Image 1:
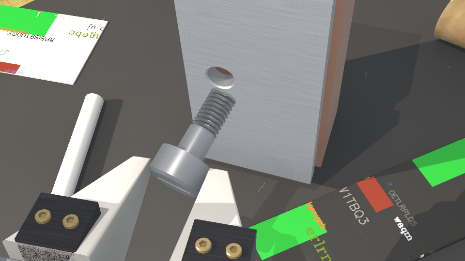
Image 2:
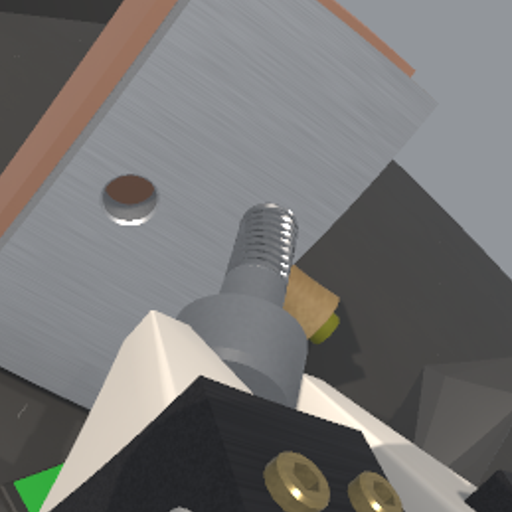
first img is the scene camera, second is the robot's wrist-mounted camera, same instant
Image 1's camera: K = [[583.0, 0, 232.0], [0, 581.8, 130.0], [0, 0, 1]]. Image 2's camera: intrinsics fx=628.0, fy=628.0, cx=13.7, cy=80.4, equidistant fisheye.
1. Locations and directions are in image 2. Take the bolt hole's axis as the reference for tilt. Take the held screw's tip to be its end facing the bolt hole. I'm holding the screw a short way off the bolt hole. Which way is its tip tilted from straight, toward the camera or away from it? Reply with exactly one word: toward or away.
toward
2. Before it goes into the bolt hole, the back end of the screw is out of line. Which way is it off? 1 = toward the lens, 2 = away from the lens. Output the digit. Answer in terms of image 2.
2
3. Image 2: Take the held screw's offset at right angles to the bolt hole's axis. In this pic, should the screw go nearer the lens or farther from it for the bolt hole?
Farther
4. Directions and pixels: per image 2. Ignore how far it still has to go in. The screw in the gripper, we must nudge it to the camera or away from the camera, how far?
Away from the camera, 7.7 mm.
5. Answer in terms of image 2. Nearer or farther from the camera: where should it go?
farther
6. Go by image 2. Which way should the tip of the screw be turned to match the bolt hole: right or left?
Left
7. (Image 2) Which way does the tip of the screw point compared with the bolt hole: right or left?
Right
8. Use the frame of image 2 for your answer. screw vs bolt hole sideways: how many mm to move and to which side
25.2 mm, left
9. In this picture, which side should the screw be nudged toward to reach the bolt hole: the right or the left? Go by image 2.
It should be nudged toward the left.
